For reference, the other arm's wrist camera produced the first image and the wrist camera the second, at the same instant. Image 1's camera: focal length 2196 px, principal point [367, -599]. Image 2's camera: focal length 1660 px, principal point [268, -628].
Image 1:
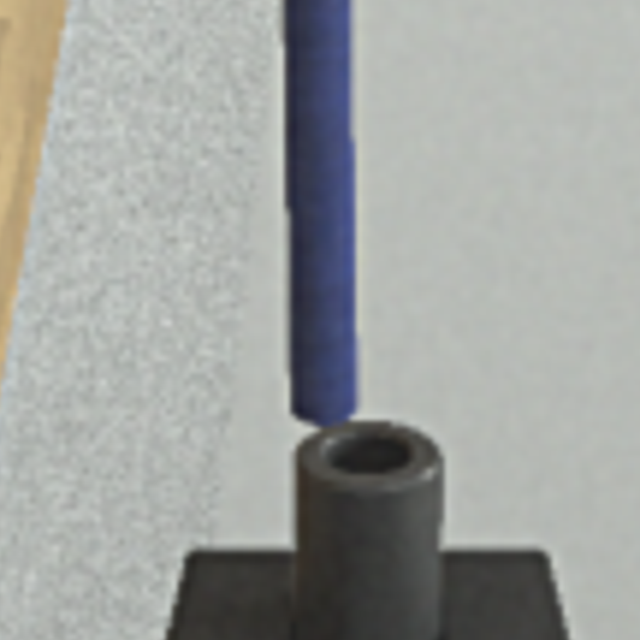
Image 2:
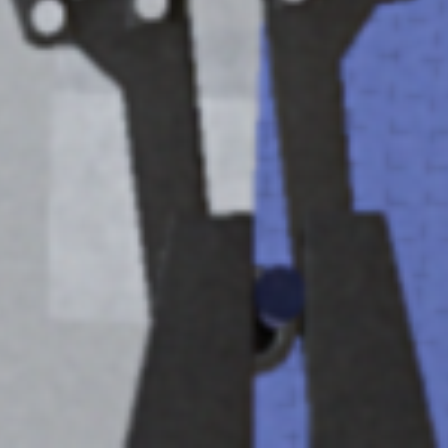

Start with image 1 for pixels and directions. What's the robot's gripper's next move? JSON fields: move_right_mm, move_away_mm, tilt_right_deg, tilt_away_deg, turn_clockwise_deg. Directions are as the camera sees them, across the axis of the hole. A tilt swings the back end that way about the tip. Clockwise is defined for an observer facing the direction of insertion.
{"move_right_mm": 3.2, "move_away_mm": 2.5, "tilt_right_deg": 1, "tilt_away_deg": 5, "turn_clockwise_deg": 0}
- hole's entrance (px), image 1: [367, 451]
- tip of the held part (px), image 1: [323, 407]
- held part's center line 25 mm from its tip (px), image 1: [318, 73]
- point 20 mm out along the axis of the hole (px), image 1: [368, 179]
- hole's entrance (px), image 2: [255, 326]
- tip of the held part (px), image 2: [277, 304]
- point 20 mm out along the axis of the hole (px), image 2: [254, 343]
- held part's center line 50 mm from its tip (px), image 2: [279, 295]
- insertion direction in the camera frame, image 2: [0.00, 0.42, 0.91]
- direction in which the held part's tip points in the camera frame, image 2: [0.00, 0.50, 0.86]
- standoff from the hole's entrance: 0.44 cm
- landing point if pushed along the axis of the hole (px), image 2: [277, 301]
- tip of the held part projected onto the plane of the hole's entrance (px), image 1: [323, 468]
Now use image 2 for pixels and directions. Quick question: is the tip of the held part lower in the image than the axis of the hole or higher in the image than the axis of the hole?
higher
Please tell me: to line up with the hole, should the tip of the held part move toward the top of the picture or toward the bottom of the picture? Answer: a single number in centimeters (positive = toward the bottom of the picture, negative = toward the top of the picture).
0.29
